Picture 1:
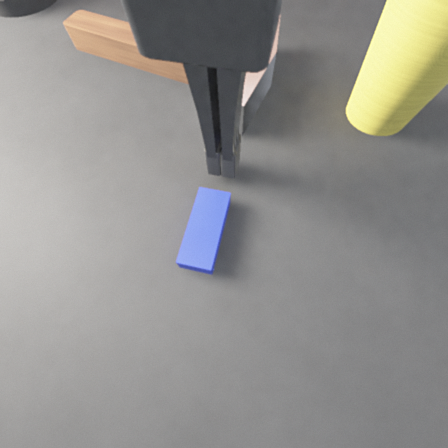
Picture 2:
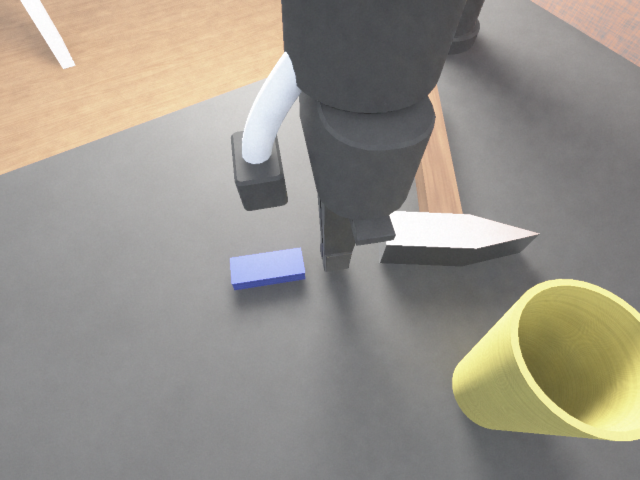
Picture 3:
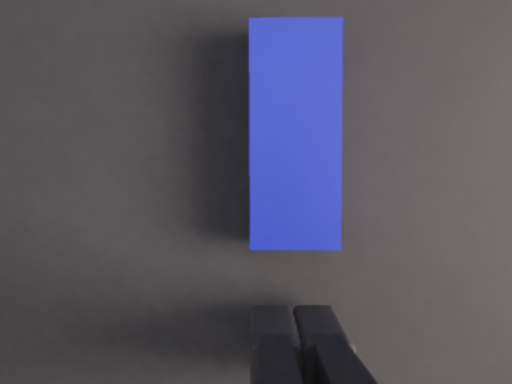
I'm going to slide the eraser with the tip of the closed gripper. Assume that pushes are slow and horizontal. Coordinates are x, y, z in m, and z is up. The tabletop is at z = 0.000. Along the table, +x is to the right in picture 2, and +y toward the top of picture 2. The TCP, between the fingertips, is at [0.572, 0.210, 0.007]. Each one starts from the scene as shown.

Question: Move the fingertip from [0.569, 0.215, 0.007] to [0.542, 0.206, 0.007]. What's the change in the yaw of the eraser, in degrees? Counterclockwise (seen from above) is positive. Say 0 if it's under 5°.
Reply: 0

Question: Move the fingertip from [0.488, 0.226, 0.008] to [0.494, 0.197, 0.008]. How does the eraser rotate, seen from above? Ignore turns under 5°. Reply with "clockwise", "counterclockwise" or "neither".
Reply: counterclockwise

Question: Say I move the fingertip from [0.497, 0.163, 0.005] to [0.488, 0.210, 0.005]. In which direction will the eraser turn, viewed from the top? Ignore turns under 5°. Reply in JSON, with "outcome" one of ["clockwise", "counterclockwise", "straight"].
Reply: {"outcome": "clockwise"}

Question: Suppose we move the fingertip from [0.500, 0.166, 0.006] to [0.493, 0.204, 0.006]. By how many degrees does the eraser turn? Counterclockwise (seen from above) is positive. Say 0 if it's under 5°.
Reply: -46

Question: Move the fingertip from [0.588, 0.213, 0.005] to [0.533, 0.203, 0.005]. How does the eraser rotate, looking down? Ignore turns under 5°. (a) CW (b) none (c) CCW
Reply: b

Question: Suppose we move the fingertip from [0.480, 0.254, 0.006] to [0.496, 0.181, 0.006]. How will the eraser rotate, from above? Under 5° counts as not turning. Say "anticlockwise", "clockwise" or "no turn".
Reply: anticlockwise

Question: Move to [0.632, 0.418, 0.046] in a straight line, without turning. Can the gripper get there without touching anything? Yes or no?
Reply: Yes

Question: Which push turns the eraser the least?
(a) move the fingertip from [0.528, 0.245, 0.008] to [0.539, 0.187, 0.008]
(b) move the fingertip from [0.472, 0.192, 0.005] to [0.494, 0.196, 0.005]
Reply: (b)

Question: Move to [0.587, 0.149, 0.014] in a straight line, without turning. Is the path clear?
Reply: Yes.

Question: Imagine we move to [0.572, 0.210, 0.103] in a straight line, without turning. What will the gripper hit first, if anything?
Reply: Nothing
